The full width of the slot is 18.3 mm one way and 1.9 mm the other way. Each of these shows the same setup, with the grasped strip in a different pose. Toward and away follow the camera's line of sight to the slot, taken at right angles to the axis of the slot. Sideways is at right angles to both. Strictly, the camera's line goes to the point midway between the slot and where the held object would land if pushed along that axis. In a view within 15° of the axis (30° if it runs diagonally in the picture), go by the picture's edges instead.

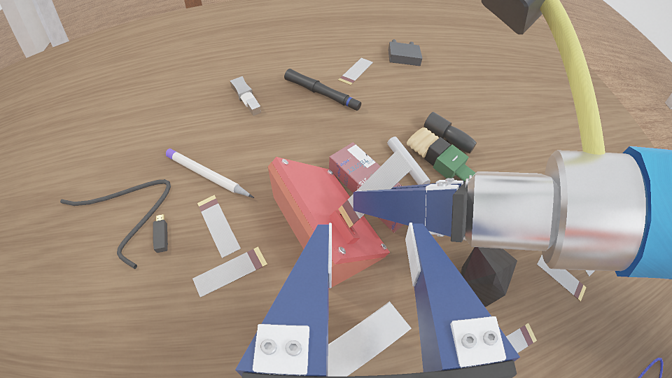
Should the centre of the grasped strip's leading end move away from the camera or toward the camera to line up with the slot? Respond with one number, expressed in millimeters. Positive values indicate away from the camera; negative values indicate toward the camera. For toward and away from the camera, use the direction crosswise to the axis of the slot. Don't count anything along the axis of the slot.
-0.8

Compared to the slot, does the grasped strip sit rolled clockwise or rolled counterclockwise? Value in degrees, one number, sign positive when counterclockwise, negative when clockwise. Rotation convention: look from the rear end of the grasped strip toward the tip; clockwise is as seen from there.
-5

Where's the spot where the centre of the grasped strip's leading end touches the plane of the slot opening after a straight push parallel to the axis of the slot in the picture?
(343, 219)

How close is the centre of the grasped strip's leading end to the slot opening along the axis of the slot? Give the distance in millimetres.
0.7 mm

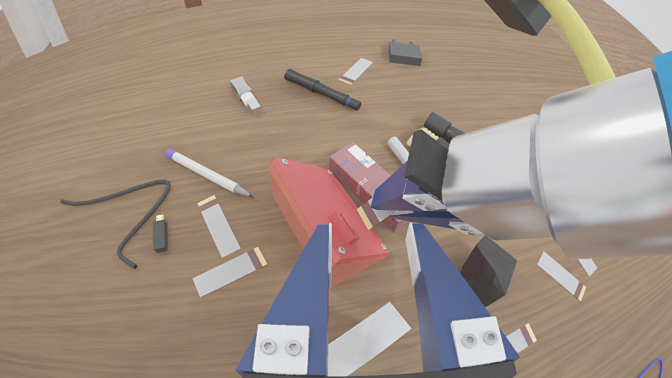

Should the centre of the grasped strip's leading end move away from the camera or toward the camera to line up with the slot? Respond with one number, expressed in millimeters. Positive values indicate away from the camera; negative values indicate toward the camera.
-2.3

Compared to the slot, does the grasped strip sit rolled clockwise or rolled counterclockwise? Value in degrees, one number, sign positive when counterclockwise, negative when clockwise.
1

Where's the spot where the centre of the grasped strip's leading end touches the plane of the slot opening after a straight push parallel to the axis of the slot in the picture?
(353, 228)

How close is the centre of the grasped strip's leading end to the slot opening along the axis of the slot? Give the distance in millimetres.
9.2 mm

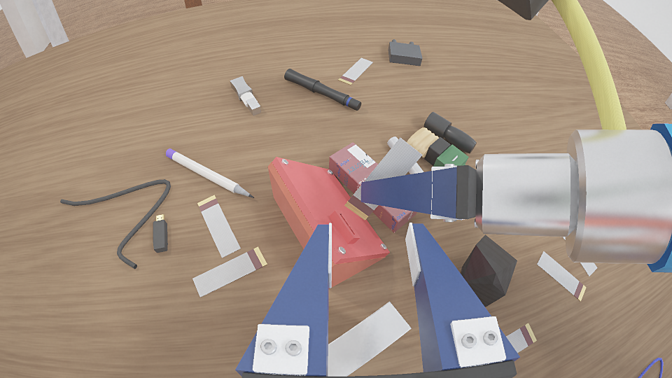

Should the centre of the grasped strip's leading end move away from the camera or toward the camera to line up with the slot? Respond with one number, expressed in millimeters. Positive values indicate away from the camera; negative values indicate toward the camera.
4.2

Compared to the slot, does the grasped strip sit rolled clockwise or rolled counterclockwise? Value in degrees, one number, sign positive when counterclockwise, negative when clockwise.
36

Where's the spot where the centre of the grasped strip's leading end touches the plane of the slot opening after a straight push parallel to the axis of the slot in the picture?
(343, 223)

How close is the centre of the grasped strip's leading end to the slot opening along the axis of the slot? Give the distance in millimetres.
11.5 mm

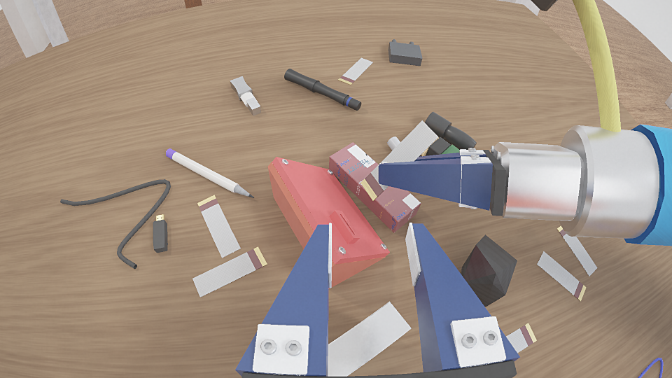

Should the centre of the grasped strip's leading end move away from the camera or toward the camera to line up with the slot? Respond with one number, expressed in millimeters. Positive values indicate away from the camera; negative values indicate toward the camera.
-2.7

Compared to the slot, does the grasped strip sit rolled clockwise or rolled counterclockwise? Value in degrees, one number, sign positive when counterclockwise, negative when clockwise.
-7

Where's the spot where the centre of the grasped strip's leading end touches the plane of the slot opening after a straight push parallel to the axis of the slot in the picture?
(342, 216)

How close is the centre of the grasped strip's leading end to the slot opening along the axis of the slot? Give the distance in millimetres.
25.6 mm

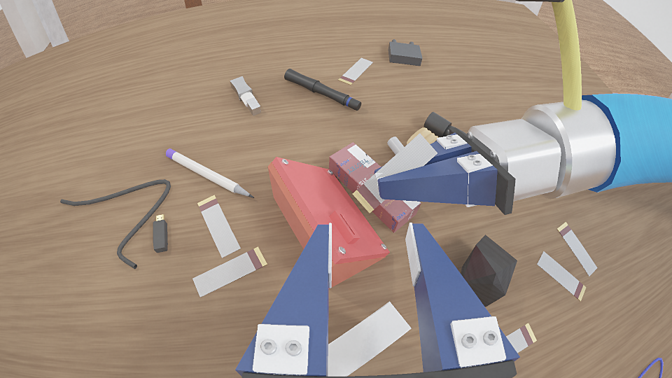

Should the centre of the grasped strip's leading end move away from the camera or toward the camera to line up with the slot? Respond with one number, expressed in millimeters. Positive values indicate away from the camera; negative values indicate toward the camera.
3.6

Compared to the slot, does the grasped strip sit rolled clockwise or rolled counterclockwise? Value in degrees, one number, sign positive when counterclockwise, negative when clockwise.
25

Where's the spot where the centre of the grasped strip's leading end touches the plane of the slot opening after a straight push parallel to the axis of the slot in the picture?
(342, 222)

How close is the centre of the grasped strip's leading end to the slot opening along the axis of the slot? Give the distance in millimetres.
19.0 mm

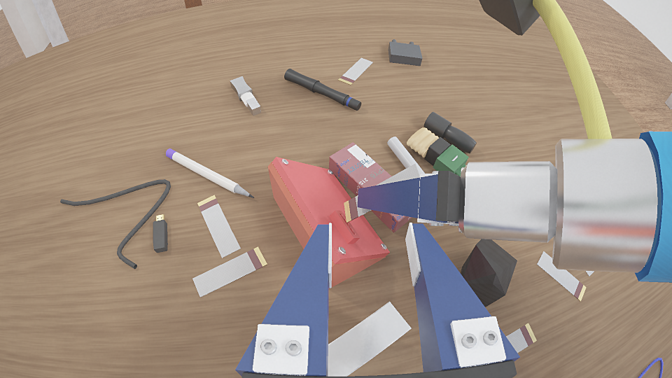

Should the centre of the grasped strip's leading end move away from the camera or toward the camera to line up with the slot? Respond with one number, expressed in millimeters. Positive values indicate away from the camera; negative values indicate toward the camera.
-5.4

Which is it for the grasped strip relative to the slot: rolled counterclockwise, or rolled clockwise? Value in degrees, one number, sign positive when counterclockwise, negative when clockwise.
-22

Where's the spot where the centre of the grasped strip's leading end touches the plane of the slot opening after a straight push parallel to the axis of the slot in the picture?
(343, 215)

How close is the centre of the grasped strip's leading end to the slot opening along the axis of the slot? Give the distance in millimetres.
2.5 mm
